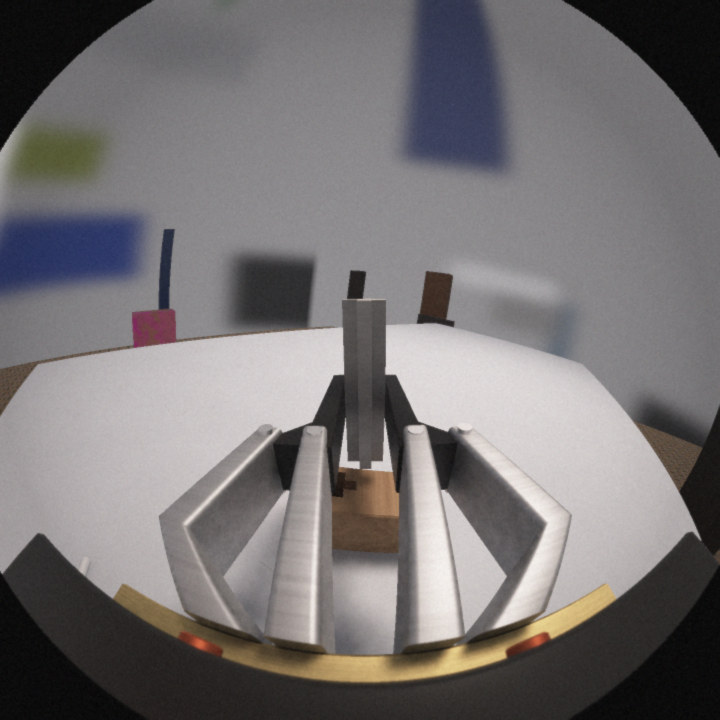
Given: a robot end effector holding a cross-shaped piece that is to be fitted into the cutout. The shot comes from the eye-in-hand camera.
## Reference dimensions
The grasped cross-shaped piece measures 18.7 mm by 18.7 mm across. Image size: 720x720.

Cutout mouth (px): (337, 483)
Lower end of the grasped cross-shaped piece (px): (365, 458)
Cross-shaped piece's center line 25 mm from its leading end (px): (365, 418)
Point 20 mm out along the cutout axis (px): (341, 454)
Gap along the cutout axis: 1.2 cm

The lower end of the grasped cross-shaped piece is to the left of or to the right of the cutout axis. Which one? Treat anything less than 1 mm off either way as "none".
Right

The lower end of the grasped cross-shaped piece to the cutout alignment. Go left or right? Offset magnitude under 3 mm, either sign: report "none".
Left

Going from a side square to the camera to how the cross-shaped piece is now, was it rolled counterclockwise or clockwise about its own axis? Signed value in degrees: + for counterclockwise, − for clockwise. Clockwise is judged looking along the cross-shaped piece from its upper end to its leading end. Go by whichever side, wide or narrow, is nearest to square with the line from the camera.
0

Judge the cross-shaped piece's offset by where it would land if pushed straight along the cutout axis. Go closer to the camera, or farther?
Closer.

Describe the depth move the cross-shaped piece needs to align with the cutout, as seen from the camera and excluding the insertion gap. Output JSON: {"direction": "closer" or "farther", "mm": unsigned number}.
{"direction": "closer", "mm": 11}
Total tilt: 8 degrees
